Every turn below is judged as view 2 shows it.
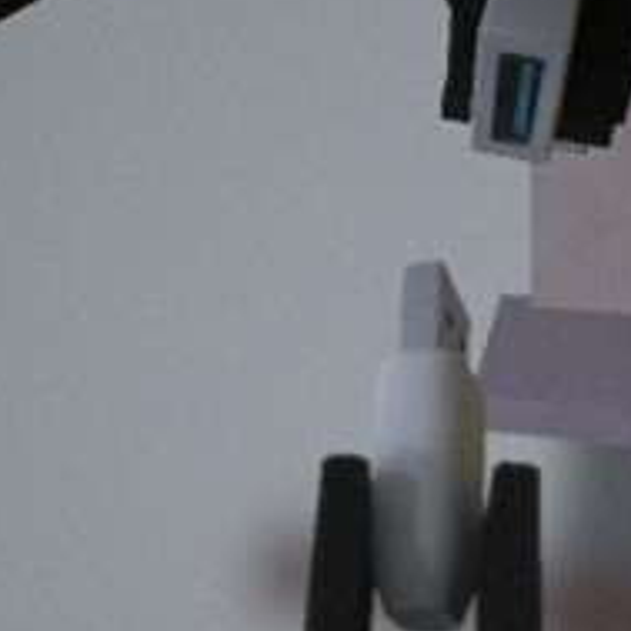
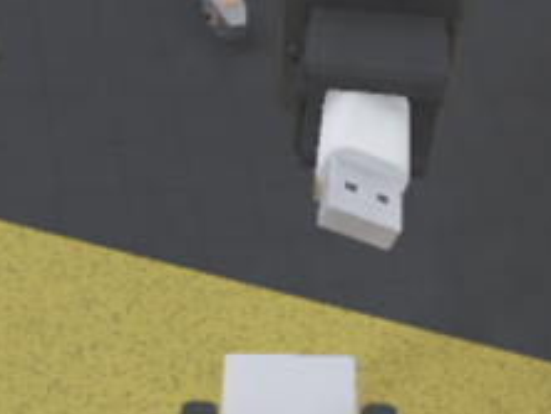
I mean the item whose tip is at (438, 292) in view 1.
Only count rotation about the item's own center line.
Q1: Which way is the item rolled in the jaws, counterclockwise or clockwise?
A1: clockwise
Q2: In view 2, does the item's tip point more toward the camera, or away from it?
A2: toward
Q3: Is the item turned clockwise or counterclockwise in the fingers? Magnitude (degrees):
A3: clockwise, 18°
